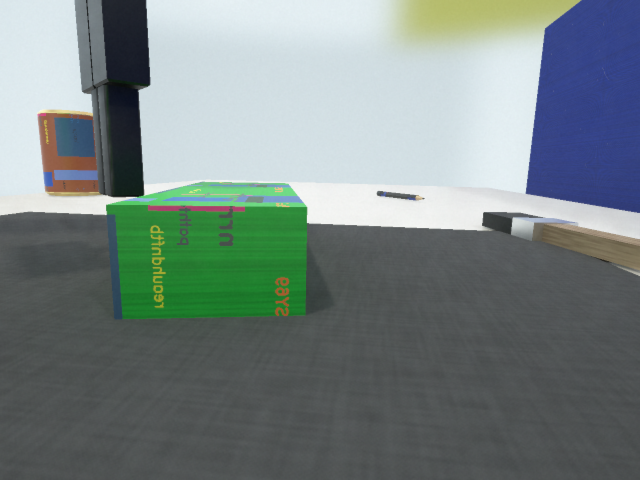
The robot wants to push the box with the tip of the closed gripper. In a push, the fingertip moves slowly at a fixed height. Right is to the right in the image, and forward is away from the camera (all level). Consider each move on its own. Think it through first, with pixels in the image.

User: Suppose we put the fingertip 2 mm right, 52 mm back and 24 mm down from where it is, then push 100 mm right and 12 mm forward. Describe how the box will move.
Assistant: Center of mass: (235, 224)
Path: (67, 264) to (311, 262)
Looking along the push, its line passes 32 mm right of the center of mass.
Pushing on the right turns it counterclockwise.
Answer: It slides, and turns counterclockwise by about 45° (seen from above).

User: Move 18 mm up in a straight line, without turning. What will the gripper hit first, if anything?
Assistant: Path of the gripper's tip: (121, 195) to (119, 159)
Height above the table: 30 mm to 48 mm
Nothing is in the way.
Answer: Nothing

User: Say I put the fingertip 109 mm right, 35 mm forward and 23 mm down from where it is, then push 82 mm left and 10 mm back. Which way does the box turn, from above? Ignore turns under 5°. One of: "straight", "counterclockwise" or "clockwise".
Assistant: Center of mass: (235, 224)
Path: (326, 232) to (189, 232)
Looking along the push, its line passes 42 mm right of the center of mass.
Pushing on the right turns it counterclockwise.
Answer: counterclockwise

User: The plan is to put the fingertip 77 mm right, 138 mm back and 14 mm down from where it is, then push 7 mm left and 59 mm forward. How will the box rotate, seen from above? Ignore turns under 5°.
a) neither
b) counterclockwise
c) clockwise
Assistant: Center of mass: (235, 224)
Path: (174, 331) to (217, 259)
The line of the push goes through the center of mass.
That leaves almost no lever to turn it.
Answer: a

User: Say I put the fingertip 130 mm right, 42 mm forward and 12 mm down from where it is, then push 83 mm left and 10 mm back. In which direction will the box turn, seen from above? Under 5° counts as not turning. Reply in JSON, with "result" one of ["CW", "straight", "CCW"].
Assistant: Center of mass: (235, 224)
Path: (359, 213) to (225, 212)
Looking along the push, its line passes 47 mm right of the center of mass.
Pushing on the right turns it counterclockwise.
Answer: {"result": "CCW"}
